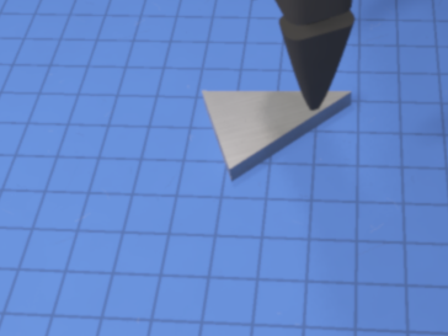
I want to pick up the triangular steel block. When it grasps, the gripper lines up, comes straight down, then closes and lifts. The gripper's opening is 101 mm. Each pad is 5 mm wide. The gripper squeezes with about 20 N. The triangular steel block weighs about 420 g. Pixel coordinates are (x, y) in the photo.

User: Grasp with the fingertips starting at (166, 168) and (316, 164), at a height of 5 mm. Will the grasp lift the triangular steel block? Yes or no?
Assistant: No
